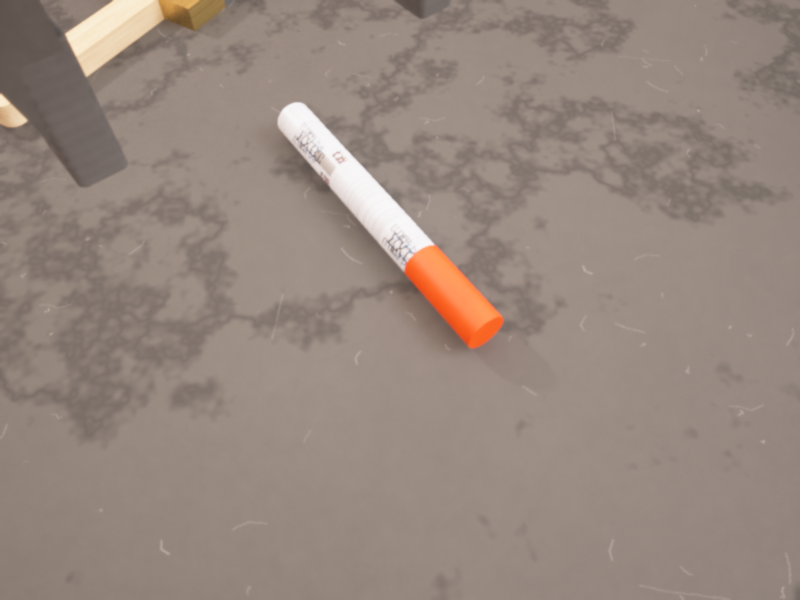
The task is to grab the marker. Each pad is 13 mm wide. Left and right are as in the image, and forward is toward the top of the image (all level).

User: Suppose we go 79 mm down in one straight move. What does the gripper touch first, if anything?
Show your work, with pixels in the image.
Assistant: Path of the gripper's tip: (268, 67) to (312, 288)
Height above the table: 126 mm to 47 mm
Nothing is in the way.
Answer: Nothing
